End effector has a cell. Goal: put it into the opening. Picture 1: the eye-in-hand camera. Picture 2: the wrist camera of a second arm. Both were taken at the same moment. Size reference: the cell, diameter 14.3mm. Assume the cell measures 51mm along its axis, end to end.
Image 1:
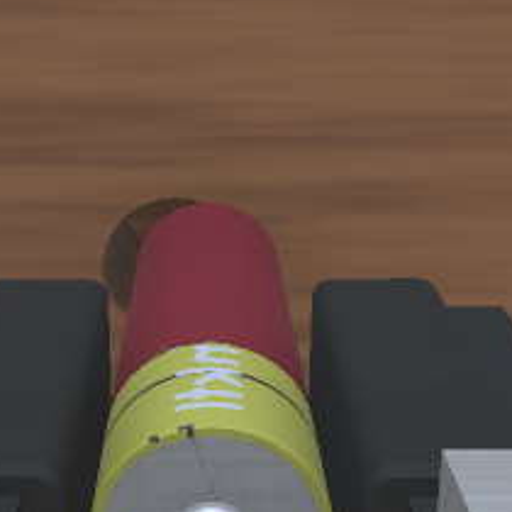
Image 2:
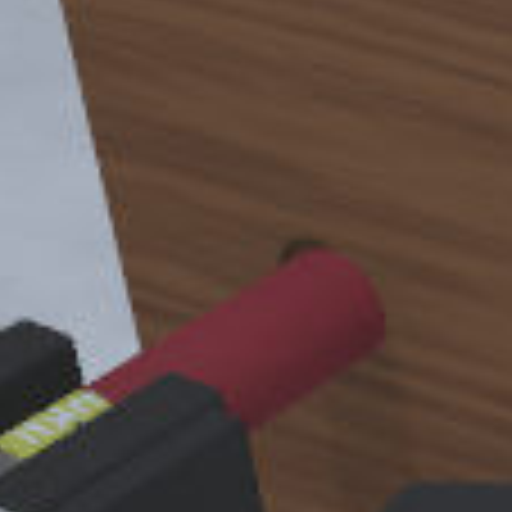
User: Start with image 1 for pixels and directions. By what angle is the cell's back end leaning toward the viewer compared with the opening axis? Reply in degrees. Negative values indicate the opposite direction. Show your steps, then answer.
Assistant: If it were straight, the cell would be seen about 18° from end-on
It's seen about 18° from end-on
Its back end leans 18 - 18 = 0°
So: 0
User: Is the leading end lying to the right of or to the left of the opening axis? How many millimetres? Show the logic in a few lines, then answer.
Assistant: Leading end at (207, 270), opening at (175, 269)
Gap along the axis ≈ 0.2 mm
Pushed straight in, it lands at (207, 270)
Its miss has a component of 32.0 px to the right
Scale that way ≈ 9.96 px/mm
Offset = 32.0 / 9.96 = 3.2 mm
So: Right, 3.2 mm
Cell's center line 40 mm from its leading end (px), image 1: (210, 456)
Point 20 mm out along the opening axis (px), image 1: (170, 342)
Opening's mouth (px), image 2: (323, 293)
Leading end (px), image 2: (342, 301)
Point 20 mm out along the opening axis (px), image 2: (203, 367)
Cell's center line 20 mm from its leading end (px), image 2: (222, 377)
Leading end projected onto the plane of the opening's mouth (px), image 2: (343, 300)
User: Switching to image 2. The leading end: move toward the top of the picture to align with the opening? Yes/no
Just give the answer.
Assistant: Yes
